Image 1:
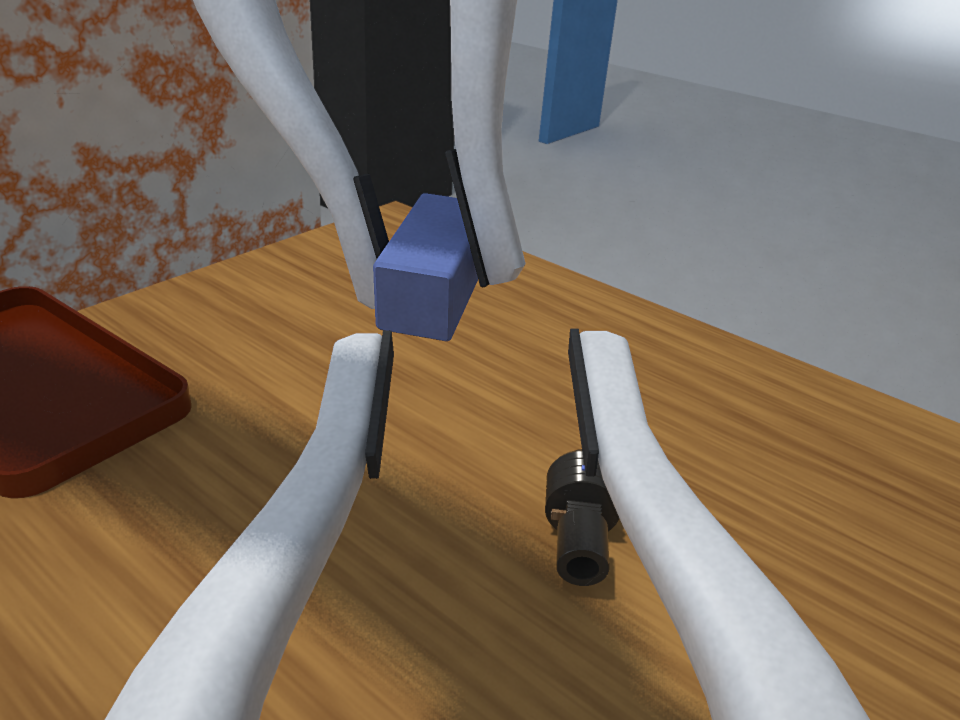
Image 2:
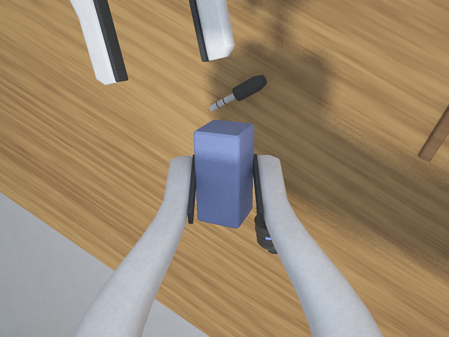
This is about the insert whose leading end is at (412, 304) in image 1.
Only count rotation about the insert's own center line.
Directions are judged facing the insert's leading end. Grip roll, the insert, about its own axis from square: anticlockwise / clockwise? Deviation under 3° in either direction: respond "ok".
Clockwise
